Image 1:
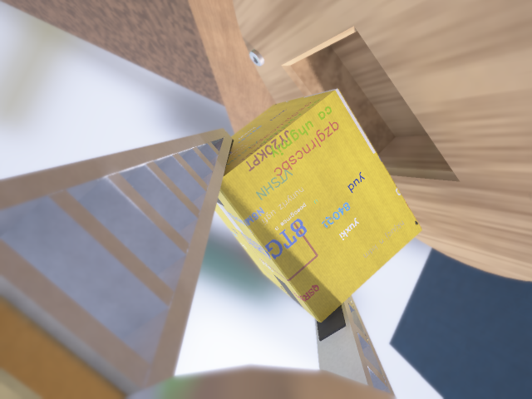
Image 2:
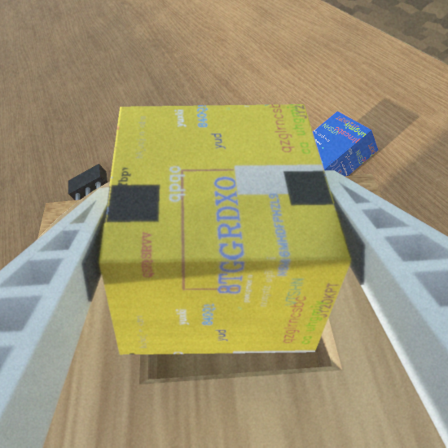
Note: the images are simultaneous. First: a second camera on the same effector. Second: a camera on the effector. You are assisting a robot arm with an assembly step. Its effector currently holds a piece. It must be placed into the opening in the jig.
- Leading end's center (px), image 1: [340, 159]
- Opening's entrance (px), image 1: [359, 116]
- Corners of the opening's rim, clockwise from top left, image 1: [286, 68], [354, 34], [451, 176], [363, 169]
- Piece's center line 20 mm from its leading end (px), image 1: [294, 197]
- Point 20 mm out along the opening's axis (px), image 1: [318, 156]
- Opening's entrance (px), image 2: [229, 287]
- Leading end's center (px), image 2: [212, 270]
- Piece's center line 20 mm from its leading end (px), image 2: [214, 226]
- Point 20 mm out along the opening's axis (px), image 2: [227, 250]
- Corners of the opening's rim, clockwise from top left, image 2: [150, 229], [295, 217], [332, 363], [146, 376]
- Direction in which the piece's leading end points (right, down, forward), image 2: [0.01, 0.72, 0.69]
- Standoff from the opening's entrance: 16.1 mm
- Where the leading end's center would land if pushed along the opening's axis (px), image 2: [215, 299]
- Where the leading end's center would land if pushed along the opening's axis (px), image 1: [373, 127]

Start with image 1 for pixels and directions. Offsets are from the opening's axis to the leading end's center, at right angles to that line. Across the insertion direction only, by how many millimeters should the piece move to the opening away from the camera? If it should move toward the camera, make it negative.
+2.0 mm

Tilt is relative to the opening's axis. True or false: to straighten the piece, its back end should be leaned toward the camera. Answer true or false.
false

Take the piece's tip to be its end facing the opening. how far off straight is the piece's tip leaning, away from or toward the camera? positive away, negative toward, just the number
+2°

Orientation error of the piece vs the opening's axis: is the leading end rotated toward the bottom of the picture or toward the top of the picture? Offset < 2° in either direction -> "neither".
Down

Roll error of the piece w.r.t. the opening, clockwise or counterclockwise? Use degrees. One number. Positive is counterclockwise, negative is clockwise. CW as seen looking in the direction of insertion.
-1

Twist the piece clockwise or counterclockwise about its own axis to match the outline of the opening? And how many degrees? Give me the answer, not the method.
1° counterclockwise

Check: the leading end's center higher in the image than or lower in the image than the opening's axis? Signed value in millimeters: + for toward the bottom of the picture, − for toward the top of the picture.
+5.8

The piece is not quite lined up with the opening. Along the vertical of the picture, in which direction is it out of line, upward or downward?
Downward

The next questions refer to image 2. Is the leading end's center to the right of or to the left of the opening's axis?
Left

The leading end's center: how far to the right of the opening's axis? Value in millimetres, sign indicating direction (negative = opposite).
-4.8

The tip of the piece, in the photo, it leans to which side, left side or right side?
left

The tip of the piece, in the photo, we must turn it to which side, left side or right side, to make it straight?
right
